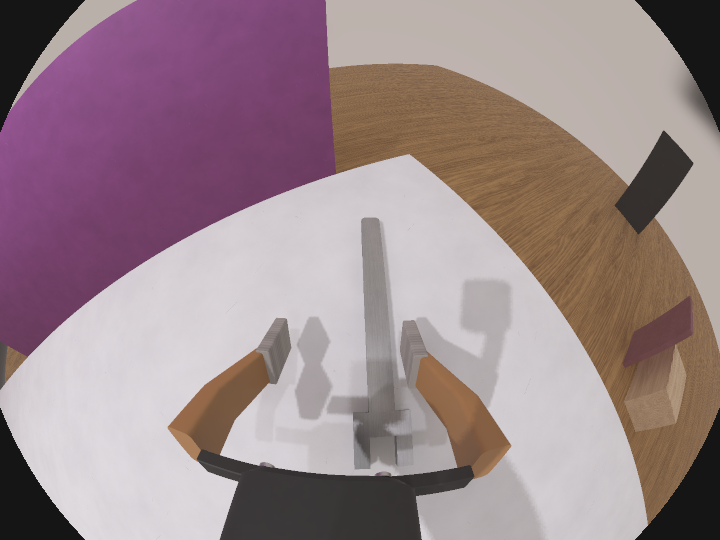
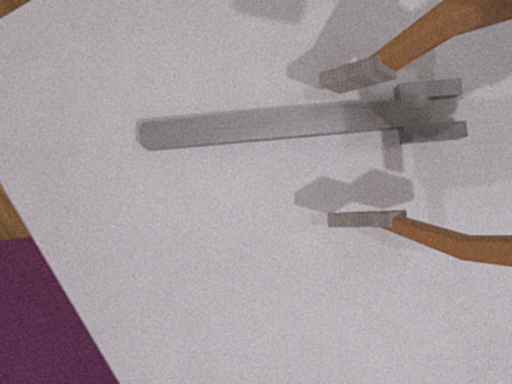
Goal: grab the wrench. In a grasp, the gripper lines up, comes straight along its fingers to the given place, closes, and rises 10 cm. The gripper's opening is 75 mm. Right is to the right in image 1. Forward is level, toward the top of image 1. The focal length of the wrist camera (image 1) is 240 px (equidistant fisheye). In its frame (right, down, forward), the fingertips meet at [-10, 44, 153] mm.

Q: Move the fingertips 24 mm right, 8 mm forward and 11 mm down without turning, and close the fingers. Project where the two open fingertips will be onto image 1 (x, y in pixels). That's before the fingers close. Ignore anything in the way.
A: [327, 329] and [430, 329]

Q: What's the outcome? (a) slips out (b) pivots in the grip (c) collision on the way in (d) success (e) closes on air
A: d
